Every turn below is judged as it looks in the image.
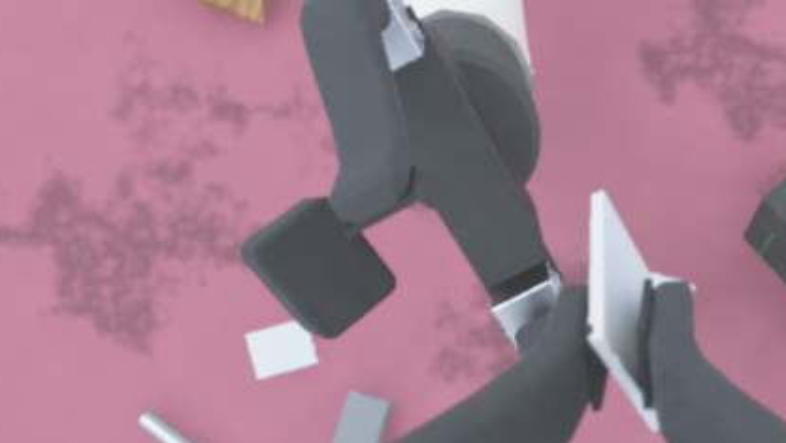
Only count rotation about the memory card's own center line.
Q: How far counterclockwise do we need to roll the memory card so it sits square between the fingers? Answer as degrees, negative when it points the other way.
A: -17
